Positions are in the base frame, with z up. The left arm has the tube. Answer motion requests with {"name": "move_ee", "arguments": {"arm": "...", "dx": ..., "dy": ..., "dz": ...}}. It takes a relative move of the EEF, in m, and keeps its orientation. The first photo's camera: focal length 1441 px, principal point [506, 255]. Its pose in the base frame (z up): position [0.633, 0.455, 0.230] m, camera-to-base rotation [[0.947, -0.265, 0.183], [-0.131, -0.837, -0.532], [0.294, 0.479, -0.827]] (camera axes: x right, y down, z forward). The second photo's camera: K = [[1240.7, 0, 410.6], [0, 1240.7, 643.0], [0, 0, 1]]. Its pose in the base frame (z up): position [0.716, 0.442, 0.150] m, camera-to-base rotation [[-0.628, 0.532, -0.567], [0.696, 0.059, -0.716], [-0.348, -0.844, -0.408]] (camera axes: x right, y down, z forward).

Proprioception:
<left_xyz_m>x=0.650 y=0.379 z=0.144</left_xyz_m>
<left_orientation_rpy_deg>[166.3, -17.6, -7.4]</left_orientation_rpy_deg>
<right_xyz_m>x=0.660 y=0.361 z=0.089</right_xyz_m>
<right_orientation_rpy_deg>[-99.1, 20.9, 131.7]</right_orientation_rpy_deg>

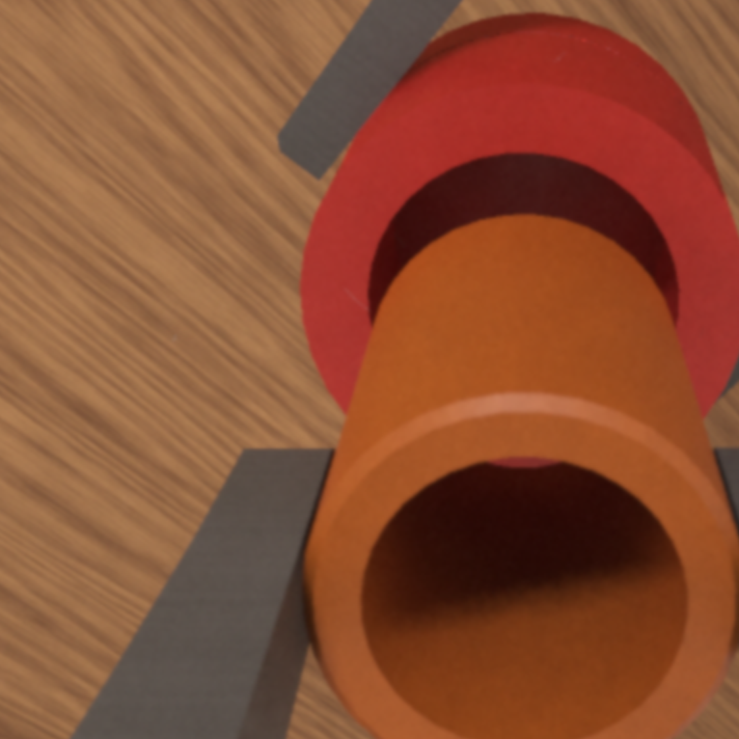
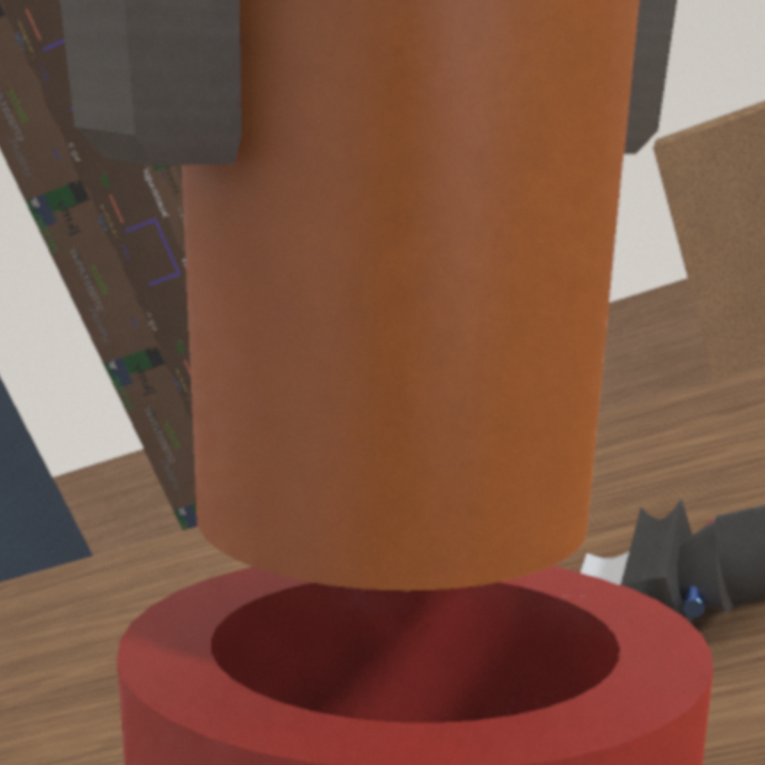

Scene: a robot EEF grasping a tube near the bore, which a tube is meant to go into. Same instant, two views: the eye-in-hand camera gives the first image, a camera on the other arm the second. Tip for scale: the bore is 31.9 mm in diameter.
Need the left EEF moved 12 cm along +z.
{"name": "move_ee", "arguments": {"arm": "left", "dx": 0.000, "dy": 0.000, "dz": 0.120}}
